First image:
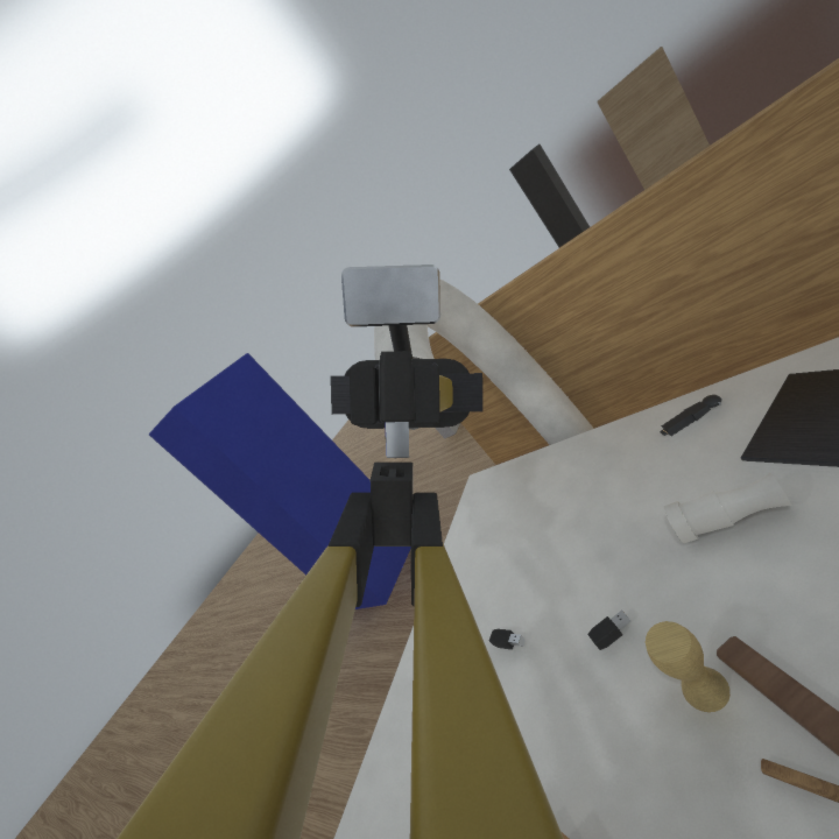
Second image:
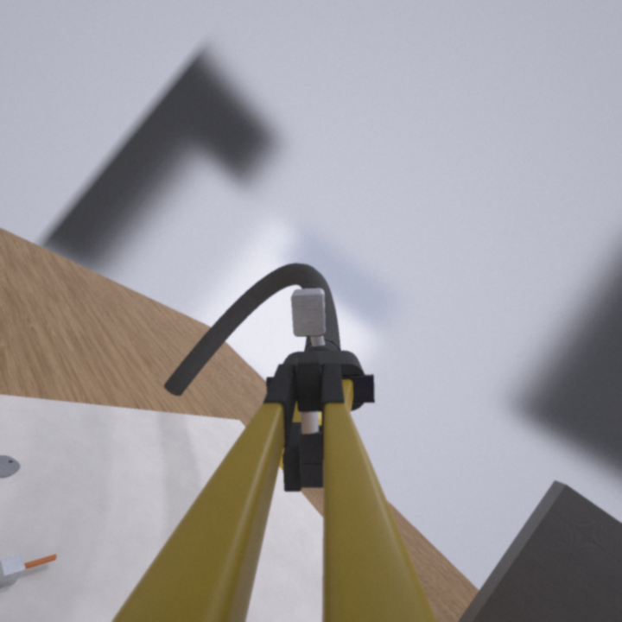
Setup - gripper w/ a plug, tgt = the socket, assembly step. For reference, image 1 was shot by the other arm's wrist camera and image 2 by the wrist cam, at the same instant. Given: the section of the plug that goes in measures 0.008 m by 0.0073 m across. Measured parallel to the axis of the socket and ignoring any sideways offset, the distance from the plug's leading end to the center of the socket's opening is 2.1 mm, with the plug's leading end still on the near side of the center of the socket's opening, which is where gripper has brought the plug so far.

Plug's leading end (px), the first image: (397, 456)
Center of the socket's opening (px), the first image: (392, 470)
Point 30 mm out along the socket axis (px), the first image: (390, 379)
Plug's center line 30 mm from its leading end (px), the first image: (395, 365)
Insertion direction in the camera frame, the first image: [0.00, 0.94, 0.33]
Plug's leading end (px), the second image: (309, 428)
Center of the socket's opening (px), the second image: (313, 429)
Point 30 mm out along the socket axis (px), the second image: (311, 365)
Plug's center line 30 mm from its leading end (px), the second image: (308, 366)
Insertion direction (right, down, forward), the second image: [0.03, 1.00, -0.08]
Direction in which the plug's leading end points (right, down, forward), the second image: [0.02, 0.98, 0.20]
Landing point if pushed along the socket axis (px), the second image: (310, 433)
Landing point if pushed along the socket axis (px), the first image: (397, 462)
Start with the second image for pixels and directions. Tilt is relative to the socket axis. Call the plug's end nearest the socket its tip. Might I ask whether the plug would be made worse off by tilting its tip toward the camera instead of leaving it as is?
No
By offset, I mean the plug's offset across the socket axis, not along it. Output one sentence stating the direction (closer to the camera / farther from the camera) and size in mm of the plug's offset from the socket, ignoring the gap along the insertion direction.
The plug is 6 mm closer to the camera.
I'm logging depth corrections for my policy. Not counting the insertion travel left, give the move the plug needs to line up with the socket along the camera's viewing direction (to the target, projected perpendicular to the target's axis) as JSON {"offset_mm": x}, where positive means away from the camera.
{"offset_mm": 6}
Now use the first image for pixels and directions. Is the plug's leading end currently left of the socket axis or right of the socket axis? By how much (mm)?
Right, 2 mm
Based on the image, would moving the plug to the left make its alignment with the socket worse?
No
